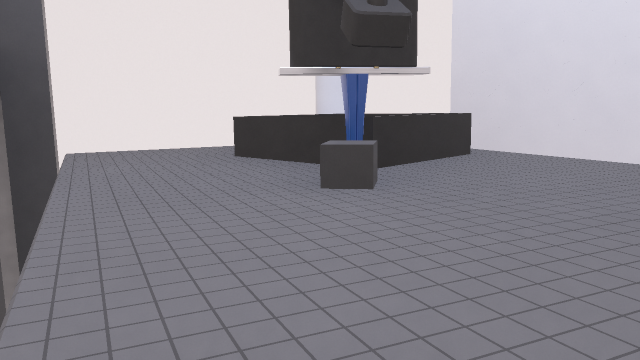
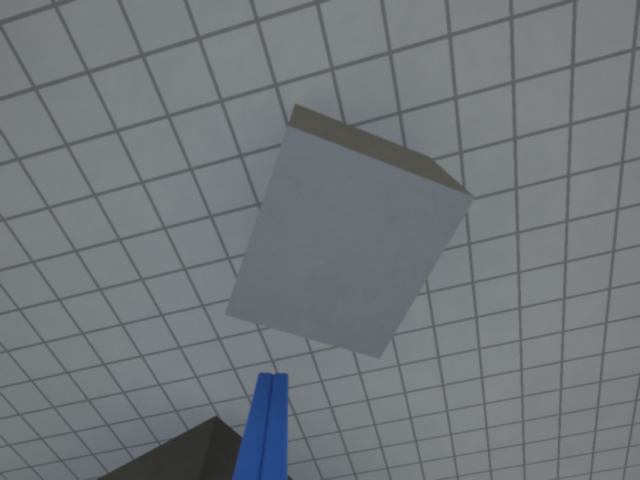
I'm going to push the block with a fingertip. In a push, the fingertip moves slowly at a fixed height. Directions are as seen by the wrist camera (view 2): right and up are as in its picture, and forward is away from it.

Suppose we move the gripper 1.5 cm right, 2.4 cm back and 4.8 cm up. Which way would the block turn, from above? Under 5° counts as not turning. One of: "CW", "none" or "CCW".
none

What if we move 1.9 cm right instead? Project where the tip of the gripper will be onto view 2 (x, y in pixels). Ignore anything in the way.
(328, 386)
